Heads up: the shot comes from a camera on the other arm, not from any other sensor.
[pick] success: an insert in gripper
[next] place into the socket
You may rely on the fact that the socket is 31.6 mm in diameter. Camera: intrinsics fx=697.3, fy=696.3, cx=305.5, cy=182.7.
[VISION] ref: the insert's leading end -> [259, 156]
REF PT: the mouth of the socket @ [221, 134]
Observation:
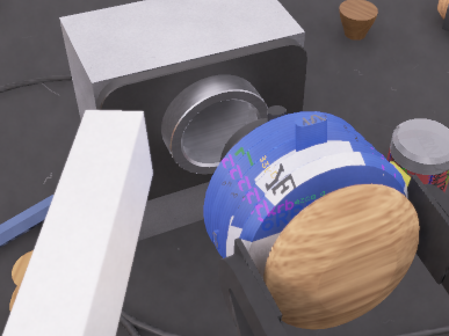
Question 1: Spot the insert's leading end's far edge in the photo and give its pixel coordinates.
[276, 182]
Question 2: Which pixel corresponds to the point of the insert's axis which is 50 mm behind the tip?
[329, 241]
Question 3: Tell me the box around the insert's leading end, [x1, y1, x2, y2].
[220, 118, 297, 191]
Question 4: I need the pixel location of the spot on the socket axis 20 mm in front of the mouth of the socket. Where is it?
[243, 167]
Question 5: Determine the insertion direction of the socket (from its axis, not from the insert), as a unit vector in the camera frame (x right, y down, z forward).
[-0.47, -0.66, 0.59]
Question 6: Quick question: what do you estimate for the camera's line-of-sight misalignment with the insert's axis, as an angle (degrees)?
40°
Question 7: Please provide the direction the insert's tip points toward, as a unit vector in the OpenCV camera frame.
[-0.45, -0.53, 0.72]
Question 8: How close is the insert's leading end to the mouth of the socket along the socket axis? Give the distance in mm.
33 mm
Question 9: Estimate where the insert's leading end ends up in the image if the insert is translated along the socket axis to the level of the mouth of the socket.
[222, 99]
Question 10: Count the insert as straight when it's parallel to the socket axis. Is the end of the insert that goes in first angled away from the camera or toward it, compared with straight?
away
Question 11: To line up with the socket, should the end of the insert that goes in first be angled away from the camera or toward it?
toward
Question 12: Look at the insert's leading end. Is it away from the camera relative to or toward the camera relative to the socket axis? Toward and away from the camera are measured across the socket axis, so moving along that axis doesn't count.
toward
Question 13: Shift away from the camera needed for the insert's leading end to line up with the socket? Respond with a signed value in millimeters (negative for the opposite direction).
+15
